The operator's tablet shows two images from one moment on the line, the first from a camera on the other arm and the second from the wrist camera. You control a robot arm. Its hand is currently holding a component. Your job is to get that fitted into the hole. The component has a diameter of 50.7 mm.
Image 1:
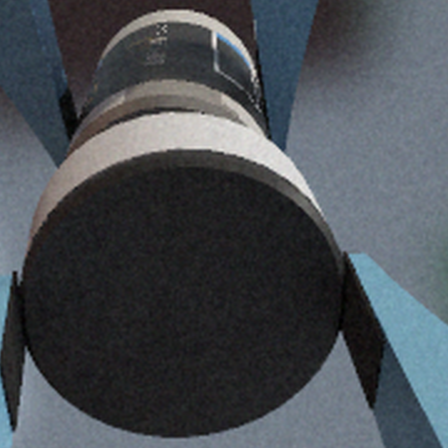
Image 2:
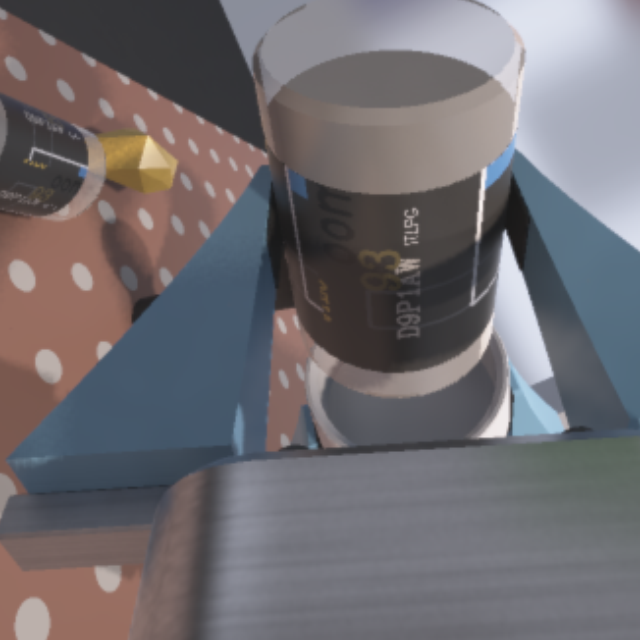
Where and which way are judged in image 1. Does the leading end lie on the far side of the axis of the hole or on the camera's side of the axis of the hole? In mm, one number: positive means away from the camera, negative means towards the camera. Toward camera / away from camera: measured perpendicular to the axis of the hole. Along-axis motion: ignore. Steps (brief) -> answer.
Image 1: leading end at (167, 205), hole at (175, 252)
Image 2: leading end at (394, 315), hole at (404, 366)
Let g be the gap along the axis, d the offset away from image 1's camera, and s the offset to the right in image 1
s ≈ -0.3 mm
In image 1 it looks 10.8 mm out along the axis: 0.47 g - 0.88 d = 10.8
In image 2 it looks 13.0 mm out along the axis: 0.56 g + 0.83 d + 0.02 s = 13.0
Solving: g = 23.1 mm, d = 0.1 mm
Final answer: 0.1

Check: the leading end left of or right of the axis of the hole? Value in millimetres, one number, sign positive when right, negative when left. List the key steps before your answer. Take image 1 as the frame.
Leading end at (167, 205), hole at (175, 252)
Gap along the axis ≈ 23.1 mm
Pushed straight in, it lands at (173, 252)
Its miss has a component of 1.4 px left
Scale that way ≈ 4.91 px/mm
Offset = 1.4 / 4.91 = 0.3 mm
Final answer: -0.3

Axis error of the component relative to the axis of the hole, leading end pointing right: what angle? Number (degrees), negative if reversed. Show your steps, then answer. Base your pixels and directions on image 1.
Leading end at (167, 205)
50 mm back along its center line: (172, 127)
If it were straight, that would be at (157, 131)
The difference has a component of 16.2 px right
At about 3.57 px/mm, that's 16.2 / 3.57 = 4.5 mm
Its tail end leans asin(4.5 / 50) = 5° that way, so its leading end points left
Final answer: -5

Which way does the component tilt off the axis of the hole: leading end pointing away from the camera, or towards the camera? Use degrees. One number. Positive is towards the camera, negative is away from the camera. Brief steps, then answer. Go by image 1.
Leading end at (167, 205)
50 mm back along its center line: (172, 127)
If it were straight, that would be at (157, 131)
The difference has a component of 2.2 px towards the camera
At about 3.42 px/mm, that's 2.2 / 3.42 = 0.6 mm
Its tail end leans asin(0.6 / 50) = 1° that way, so its leading end points away from the camera
Final answer: -1
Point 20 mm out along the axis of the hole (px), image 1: (169, 211)
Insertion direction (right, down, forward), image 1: [0.04, 0.51, -0.86]
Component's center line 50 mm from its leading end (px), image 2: (390, 170)
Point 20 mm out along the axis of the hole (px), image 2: (396, 322)
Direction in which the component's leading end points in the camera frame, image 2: [0.06, 0.77, 0.63]
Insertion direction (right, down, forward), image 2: [0.15, 0.77, 0.62]
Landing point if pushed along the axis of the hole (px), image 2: (403, 366)
